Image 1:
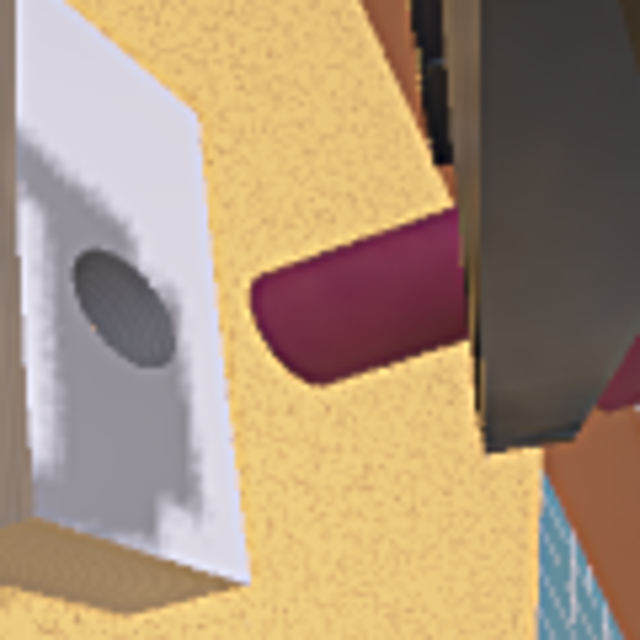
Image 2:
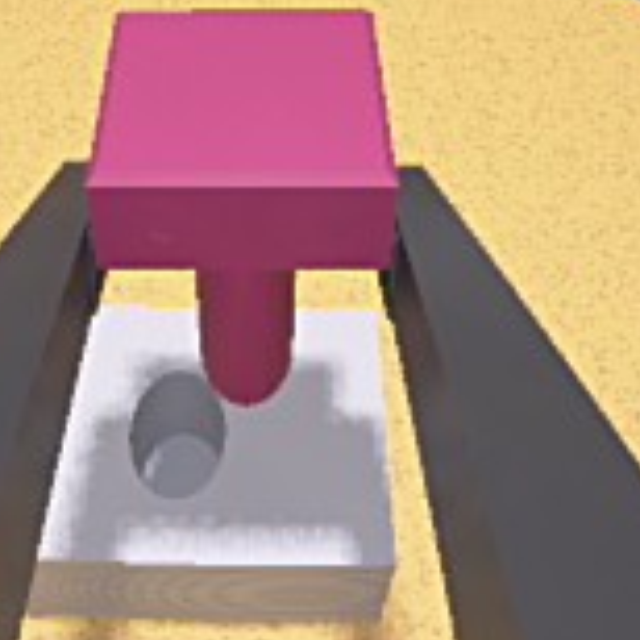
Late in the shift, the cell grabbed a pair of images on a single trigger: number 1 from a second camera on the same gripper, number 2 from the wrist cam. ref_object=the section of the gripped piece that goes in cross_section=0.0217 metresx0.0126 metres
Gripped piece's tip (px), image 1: (290, 333)
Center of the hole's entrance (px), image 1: (126, 309)
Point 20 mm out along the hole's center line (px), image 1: (268, 259)
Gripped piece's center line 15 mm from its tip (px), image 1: (409, 292)
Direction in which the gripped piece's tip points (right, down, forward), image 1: [-0.93, 0.25, 0.26]
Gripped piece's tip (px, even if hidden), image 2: (246, 343)
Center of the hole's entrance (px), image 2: (177, 432)
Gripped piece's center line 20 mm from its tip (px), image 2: (245, 239)
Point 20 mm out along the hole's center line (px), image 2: (172, 350)
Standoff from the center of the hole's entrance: 22 mm
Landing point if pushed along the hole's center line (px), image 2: (245, 432)
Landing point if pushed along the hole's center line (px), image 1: (133, 384)
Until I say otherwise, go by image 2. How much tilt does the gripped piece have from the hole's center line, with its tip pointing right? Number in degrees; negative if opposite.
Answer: +1
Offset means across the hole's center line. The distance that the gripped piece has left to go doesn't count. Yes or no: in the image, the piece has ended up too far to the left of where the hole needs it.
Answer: No
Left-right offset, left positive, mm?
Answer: -10 mm
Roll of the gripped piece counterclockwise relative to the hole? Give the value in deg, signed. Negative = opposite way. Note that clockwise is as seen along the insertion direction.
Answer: 0
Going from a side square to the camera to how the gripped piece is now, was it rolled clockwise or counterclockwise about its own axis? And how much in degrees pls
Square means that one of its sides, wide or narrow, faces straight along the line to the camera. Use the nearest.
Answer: Clockwise, 1°
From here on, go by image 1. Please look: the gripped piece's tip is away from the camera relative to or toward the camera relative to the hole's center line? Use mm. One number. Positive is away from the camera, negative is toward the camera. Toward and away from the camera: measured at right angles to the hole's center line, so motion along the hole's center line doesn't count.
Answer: -4
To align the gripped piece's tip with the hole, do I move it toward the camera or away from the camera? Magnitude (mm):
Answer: Away, 4 mm
